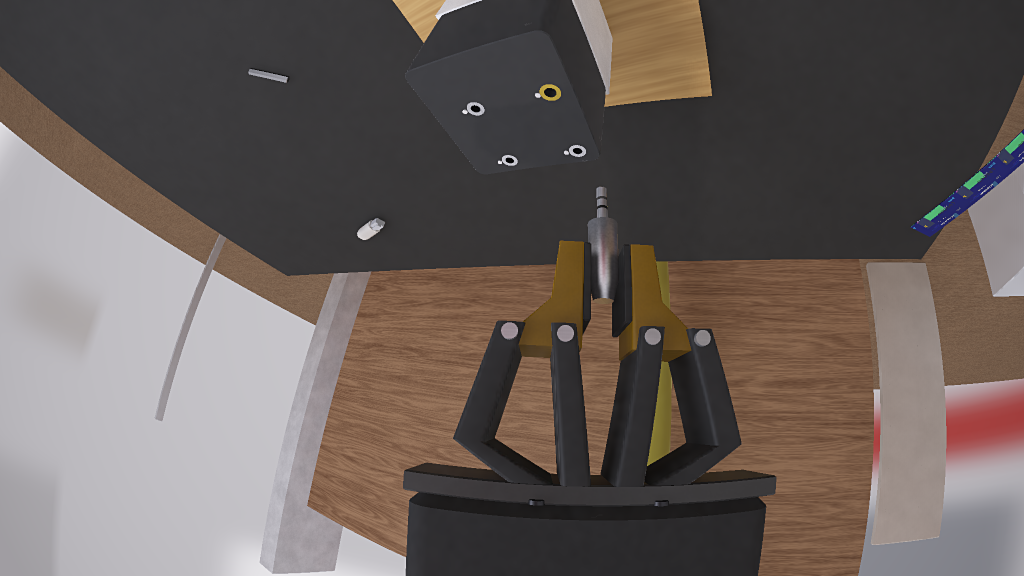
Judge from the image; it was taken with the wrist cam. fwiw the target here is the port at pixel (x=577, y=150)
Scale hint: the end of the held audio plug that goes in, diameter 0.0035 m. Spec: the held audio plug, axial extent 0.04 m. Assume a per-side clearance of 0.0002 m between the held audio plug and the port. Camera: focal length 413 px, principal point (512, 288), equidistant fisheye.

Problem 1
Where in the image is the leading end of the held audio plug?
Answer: (601, 188)
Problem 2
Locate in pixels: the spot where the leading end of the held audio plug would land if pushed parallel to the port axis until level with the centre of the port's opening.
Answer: (606, 132)
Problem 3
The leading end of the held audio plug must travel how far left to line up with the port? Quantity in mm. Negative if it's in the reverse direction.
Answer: 10.5
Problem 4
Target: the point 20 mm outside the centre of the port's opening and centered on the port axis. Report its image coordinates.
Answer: (572, 188)
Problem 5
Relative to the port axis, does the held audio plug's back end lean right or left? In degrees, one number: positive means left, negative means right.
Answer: -7
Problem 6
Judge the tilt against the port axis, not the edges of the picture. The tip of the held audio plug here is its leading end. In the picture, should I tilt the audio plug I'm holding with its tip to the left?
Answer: No
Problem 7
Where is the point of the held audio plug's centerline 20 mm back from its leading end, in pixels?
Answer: (602, 240)
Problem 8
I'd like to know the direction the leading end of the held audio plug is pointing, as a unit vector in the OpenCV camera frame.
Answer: [0.07, -0.95, 0.31]
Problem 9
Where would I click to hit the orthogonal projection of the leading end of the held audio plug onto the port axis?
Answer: (569, 205)
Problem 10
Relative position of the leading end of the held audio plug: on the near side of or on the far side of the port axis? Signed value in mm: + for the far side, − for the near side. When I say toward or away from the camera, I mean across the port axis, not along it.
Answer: -12.8
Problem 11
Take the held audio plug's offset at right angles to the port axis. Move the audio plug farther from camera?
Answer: Yes
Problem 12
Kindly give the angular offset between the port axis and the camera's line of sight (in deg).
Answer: 47
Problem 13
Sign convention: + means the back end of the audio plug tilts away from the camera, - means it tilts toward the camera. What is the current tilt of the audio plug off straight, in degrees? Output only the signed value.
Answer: +5
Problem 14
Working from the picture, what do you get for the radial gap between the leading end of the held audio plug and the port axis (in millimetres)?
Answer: 16.6
